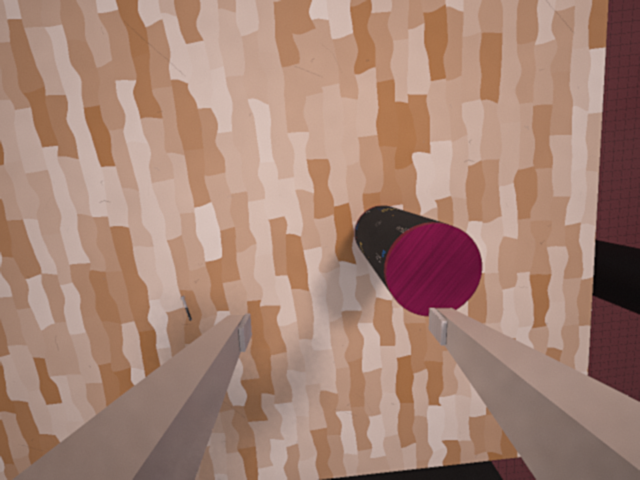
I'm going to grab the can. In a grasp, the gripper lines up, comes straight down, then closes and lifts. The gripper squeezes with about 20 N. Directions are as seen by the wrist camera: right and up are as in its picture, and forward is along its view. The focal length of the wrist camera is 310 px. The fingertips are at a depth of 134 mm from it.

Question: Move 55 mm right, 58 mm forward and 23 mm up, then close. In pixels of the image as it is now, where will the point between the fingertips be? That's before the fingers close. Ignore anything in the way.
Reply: (421, 260)

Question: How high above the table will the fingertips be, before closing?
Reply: 110 mm

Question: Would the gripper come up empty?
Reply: No.

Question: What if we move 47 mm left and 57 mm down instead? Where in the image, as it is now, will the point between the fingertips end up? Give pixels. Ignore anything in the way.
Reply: (231, 451)
